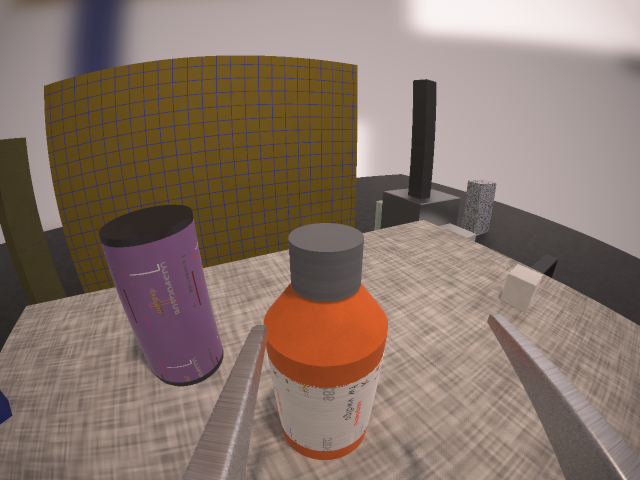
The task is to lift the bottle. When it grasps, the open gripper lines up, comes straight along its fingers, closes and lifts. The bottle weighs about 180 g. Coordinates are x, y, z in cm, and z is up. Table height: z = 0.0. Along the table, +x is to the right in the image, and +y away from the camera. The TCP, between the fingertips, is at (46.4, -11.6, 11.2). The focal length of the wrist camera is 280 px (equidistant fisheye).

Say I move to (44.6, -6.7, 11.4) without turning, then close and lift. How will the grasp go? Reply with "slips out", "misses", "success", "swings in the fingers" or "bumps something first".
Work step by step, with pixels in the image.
Open fingertips: (246, 256) and (406, 254)
Their height above the table: 11.4 cm
Way in: clear.
The fingers overlap it by 3.4 cm from their tips.
Width at the pads: 2.7 cm
Once gripped, the pads press on it head-on.
Weight: about 180 g
Center of mass: (325, 373)
The pads can hold that.
Answer: success

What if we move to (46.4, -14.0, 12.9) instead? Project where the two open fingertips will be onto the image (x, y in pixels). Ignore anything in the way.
(242, 344) and (543, 321)

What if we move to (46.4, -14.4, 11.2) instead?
(251, 403) and (527, 375)
